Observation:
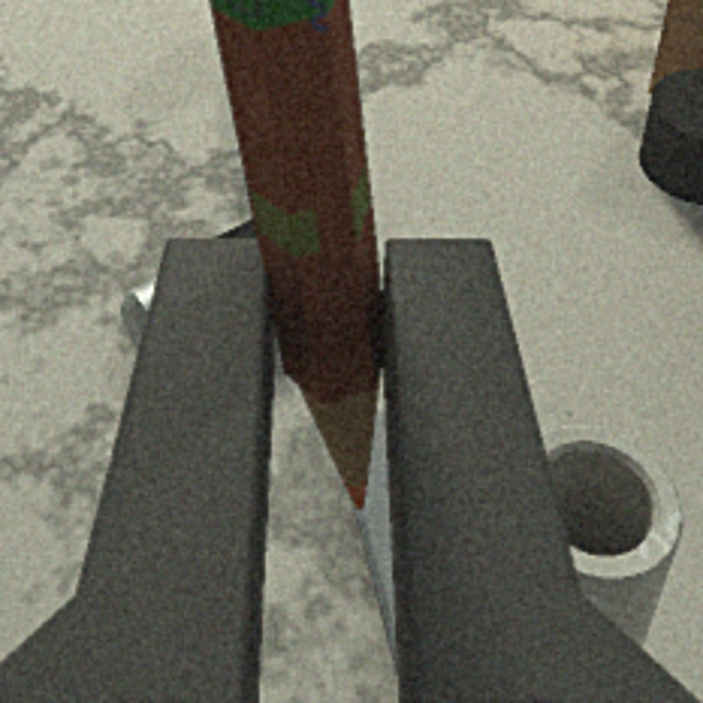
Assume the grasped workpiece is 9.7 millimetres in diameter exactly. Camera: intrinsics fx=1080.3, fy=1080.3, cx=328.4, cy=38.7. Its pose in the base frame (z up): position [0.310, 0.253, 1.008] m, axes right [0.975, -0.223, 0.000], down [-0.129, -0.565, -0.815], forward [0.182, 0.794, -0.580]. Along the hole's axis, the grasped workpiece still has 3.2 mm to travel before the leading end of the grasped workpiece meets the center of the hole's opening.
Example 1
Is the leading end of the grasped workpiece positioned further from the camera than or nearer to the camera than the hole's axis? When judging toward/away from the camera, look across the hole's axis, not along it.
Nearer

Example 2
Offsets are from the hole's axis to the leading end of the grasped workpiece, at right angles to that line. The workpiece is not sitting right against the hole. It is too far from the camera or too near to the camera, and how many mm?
Too near to the camera, by 8.8 mm.

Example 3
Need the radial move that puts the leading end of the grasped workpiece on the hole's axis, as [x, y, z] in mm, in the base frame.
[25.1, -2.8, 0.0]

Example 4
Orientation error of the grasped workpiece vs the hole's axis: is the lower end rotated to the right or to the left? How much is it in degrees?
6.0° right

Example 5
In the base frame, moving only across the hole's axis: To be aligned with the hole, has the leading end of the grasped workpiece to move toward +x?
Yes

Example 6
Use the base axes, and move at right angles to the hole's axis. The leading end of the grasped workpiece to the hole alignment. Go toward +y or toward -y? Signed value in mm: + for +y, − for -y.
-2.8
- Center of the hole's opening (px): [595, 497]
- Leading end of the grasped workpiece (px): [359, 505]
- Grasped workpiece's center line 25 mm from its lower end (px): [334, 345]
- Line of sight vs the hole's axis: 33.8°
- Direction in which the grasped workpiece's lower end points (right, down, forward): [0.11, 0.81, 0.57]
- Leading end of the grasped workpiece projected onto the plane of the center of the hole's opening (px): [359, 523]
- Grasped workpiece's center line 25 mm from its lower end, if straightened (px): [364, 345]
